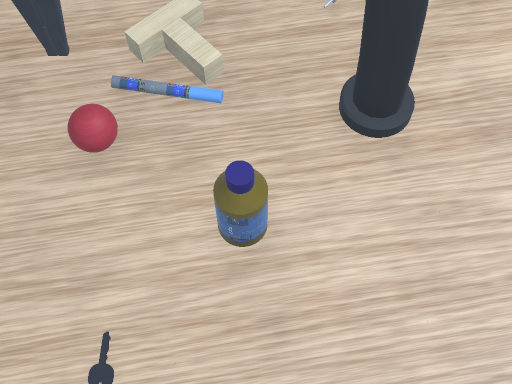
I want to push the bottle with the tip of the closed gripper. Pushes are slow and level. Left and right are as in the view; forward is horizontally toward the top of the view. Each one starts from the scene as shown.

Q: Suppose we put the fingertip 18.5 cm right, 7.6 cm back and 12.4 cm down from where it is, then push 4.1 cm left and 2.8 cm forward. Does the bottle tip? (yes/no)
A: yes

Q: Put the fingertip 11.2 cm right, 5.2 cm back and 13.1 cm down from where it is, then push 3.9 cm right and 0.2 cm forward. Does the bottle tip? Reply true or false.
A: true

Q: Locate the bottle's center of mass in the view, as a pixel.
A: (241, 204)

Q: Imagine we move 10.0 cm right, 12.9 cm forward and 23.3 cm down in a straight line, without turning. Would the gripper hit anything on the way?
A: Yes.
